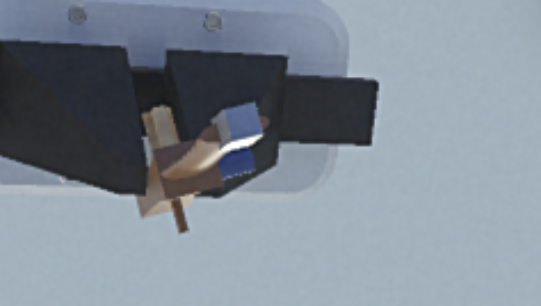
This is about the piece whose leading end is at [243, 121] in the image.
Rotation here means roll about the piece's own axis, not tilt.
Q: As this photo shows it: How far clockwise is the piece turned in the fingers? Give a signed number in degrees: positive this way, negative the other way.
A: -16
